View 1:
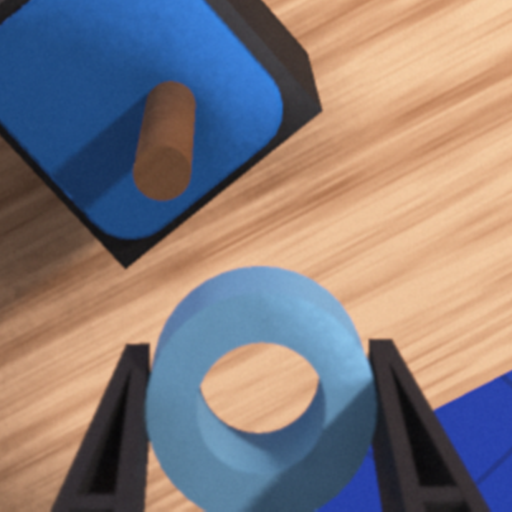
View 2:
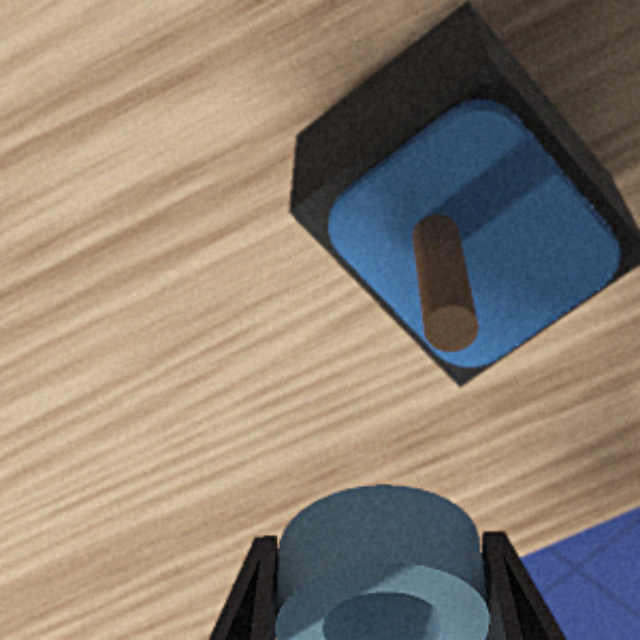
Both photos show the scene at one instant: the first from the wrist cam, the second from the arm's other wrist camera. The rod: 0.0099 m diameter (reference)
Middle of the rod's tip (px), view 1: [162, 173]
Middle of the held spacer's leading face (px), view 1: [258, 372]
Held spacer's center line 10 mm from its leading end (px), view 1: [261, 404]
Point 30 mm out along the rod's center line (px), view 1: [151, 254]
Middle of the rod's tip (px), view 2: [451, 329]
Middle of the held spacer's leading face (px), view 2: [379, 547]
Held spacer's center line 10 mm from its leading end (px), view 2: [382, 618]
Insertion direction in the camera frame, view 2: [-0.04, -0.40, 0.92]
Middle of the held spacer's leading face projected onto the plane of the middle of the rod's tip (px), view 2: [369, 315]
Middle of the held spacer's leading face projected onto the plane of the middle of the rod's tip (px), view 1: [248, 190]
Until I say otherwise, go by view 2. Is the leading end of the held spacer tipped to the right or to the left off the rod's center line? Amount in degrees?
1 degree right
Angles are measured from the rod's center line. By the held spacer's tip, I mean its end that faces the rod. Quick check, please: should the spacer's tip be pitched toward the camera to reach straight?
No
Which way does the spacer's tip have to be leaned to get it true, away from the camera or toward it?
Away
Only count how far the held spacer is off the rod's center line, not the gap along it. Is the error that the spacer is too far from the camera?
No
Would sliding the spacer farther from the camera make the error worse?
No
